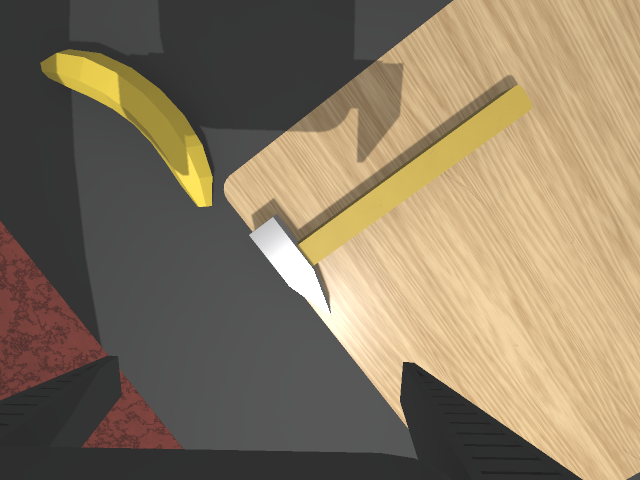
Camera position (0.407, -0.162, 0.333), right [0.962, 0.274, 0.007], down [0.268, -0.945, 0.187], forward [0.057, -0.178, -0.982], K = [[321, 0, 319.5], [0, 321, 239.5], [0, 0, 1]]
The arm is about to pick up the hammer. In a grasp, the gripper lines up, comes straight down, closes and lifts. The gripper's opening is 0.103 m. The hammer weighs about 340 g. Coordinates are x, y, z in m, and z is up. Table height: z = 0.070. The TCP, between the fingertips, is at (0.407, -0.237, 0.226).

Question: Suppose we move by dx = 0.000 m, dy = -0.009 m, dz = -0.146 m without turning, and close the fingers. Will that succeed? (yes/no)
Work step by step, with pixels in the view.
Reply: Open fingertips: (226, 278) and (352, 281)
Their height above the table: 0.011 m
Way in: clear.
The fingers overlap it by 0.012 m from their tips.
Width at the pads: 0.029 m
Once gripped, the pads press on it about 10° from head-on.
Weight: about 340 g
Center of mass: (305, 249), 0.026 m horizontally from the middle of where it's gripped
The pads can hold that.
Answer: yes

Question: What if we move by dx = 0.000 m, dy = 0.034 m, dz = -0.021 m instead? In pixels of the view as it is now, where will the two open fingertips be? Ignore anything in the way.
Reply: (164, 272) and (414, 279)

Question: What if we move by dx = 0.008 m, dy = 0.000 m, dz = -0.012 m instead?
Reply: (157, 363) and (412, 368)

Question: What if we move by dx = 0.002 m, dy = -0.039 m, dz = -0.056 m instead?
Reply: (172, 377) and (356, 381)
